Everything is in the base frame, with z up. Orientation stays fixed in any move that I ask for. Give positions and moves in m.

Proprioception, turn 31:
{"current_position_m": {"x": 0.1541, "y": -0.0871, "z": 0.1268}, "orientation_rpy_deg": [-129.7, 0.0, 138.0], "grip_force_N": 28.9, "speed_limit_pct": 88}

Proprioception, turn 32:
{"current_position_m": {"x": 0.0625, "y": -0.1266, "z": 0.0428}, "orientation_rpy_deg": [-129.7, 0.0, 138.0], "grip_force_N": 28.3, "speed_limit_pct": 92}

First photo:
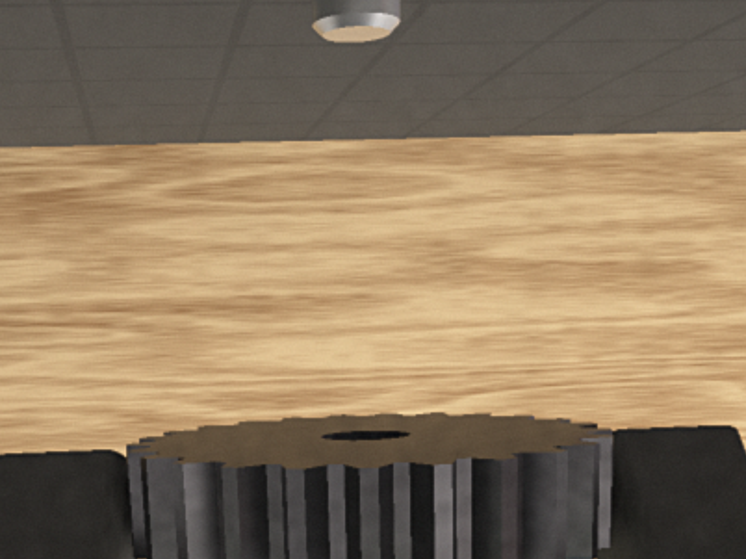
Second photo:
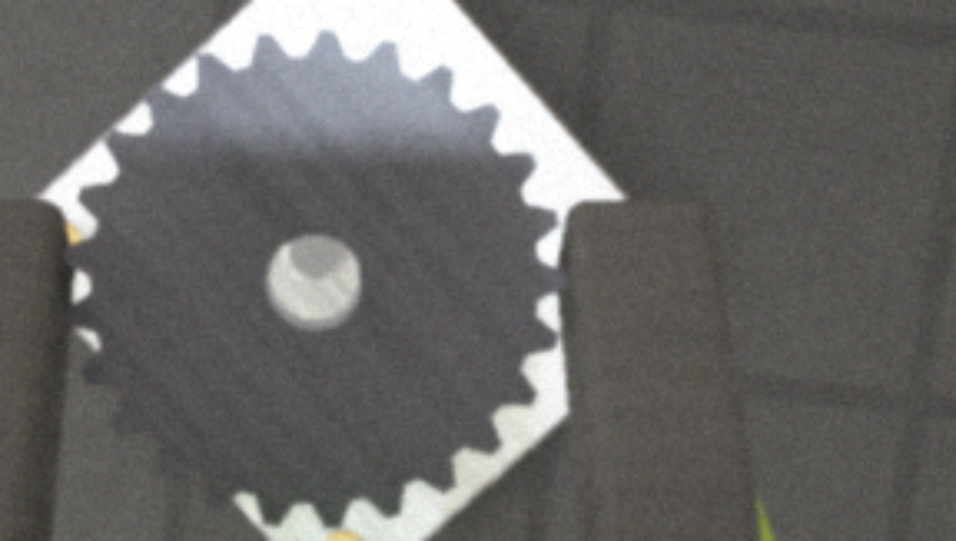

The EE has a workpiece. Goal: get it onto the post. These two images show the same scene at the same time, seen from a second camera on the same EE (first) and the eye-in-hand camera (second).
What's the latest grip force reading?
28.3 N
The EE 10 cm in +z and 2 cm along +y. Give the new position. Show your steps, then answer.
Now at {"x": 0.0625, "y": -0.1266, "z": 0.0428}
Move by {"x": 0.0000, "y": 0.0200, "z": 0.1000}
x: 0.0625 + 0.0000 = 0.0625
y: -0.1266 + 0.0200 = -0.1066
z: 0.0428 + 0.1000 = 0.1428
Answer: {"x": 0.0625, "y": -0.1066, "z": 0.1428}
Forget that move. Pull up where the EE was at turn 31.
{"x": 0.1541, "y": -0.0871, "z": 0.1268}
